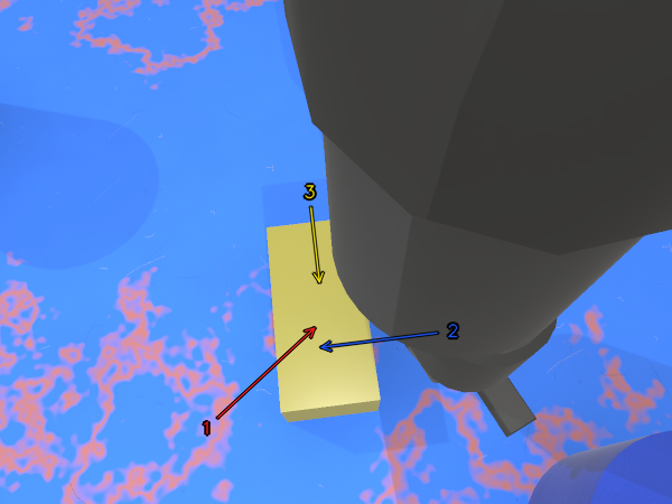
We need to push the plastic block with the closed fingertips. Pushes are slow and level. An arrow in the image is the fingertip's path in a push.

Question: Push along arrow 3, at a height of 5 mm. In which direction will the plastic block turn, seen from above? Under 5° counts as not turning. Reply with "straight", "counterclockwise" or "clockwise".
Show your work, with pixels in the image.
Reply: The push goes from (310, 207) to (319, 281).
In the image, it goes mostly down.
The center of mass is at (321, 317). Projected to the push's height, it's at (322, 323).
The push's line passes through the center of mass.
Pushing down, through the center of mass, slides it with almost no turn.
Answer: straight
